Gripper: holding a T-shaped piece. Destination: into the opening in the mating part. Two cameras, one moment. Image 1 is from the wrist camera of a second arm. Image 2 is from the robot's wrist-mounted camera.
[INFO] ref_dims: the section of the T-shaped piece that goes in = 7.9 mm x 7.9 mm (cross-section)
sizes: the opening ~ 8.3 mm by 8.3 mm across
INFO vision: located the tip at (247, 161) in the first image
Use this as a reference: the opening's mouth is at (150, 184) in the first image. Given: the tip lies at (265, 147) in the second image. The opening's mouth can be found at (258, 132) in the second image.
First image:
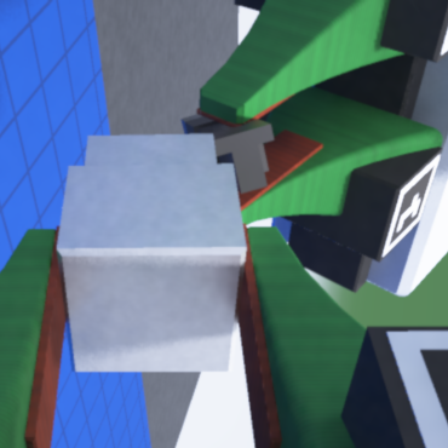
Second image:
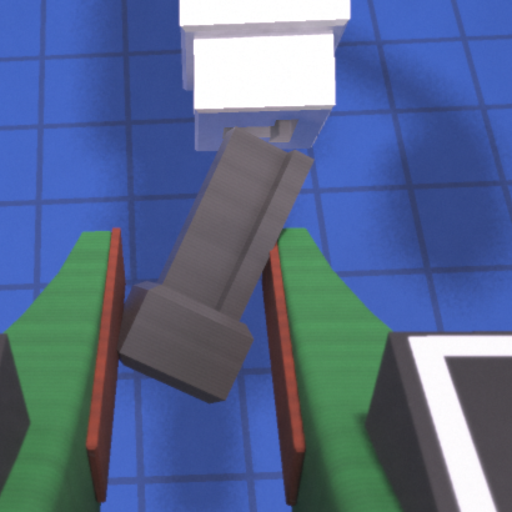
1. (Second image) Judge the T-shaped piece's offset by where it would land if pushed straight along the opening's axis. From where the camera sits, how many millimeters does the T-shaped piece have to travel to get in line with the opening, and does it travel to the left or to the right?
1 mm, to the left

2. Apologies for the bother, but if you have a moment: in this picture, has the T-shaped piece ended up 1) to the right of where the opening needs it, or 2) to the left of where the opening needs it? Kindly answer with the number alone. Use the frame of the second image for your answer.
1

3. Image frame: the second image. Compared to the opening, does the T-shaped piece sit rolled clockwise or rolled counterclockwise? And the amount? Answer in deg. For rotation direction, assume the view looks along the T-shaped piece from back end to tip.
Clockwise, 14 degrees

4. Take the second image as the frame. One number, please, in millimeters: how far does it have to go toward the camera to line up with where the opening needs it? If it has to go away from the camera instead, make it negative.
-13 mm

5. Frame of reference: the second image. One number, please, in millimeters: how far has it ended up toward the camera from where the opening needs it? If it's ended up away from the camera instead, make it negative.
+13 mm

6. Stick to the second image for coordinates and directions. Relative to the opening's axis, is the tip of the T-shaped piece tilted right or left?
Right

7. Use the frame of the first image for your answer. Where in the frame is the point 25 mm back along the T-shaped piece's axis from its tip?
(220, 142)

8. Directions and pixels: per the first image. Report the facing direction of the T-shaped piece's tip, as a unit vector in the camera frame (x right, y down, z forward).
[0.00, 0.31, -0.95]

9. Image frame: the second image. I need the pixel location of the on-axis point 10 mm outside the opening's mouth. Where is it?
(259, 214)

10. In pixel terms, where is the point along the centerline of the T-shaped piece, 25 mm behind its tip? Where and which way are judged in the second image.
(160, 372)

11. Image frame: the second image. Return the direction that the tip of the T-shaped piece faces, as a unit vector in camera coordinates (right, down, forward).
[0.42, -0.91, 0.00]

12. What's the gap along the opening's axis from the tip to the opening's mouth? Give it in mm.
6 mm

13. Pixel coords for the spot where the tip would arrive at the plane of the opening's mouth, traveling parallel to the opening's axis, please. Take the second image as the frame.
(264, 91)

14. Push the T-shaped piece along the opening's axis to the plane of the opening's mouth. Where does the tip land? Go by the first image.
(252, 186)
